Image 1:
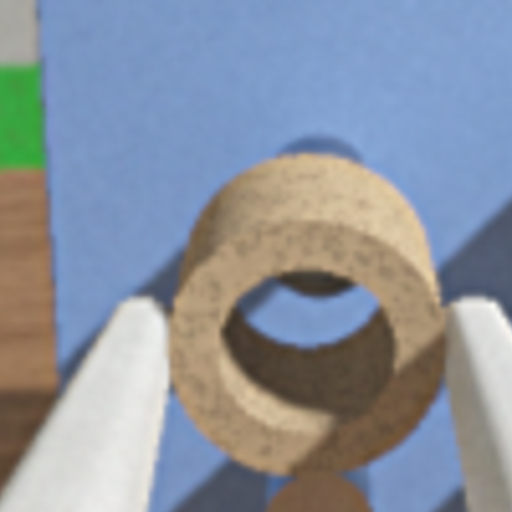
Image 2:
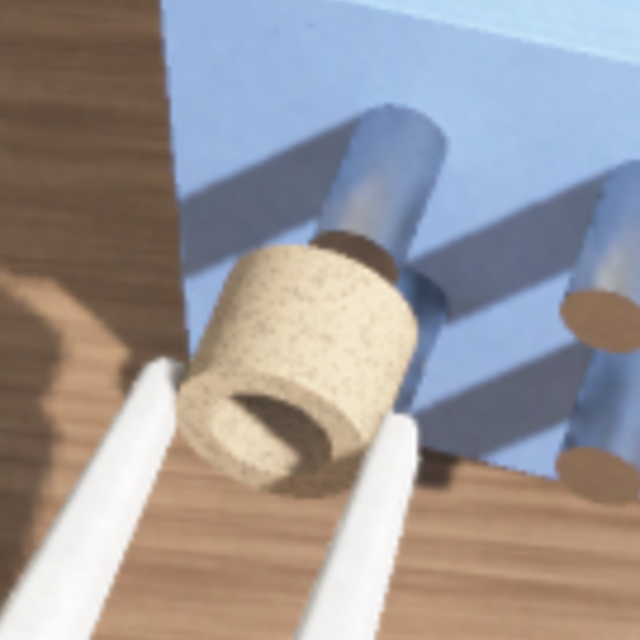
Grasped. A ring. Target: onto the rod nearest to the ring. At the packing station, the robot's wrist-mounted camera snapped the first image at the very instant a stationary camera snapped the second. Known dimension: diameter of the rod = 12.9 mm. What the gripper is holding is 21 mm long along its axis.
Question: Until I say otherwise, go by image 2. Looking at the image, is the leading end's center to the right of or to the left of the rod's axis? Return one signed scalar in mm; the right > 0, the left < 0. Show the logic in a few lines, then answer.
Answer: Leading end at (321, 310), rod at (352, 262)
Gap along the axis ≈ 9.0 mm
Pushed straight on, it lands at (342, 259)
Its miss has a component of 11.0 px to the left
Scale that way ≈ 7.54 px/mm
Offset = 11.0 / 7.54 = 1.5 mm
=> -1.5
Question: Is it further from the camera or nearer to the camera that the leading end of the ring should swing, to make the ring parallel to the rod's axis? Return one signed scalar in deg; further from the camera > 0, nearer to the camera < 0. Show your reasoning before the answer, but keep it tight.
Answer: If it were straight, the ring would be seen about 54° from end-on
It's seen about 54° from end-on
Its tail end leans 54 - 54 = 0°
=> 0
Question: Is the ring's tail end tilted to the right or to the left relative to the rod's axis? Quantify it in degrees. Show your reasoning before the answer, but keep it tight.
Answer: Leading end at (321, 310)
20 mm back along its center line: (274, 426)
If it were straight, that would be at (274, 426)
The difference has a component of 0.0 px to the left
At about 7.77 px/mm, that's 0.0 / 7.77 = 0.0 mm
Its tail end leans asin(0.0 / 20) = 0° that way
=> 0 deg
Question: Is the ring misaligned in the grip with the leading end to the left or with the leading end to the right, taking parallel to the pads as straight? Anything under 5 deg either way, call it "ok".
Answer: ok
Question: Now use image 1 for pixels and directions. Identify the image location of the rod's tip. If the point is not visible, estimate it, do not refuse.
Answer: (320, 245)
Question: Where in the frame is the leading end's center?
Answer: (307, 272)
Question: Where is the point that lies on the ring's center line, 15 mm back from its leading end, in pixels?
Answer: (307, 326)
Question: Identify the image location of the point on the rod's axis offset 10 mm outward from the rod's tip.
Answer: (321, 277)
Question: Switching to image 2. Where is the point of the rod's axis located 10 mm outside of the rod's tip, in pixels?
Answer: (329, 319)
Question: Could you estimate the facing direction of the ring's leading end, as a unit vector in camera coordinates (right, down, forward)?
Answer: [0.31, -0.76, 0.57]
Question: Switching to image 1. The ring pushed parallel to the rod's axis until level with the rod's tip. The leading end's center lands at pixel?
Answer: (307, 244)
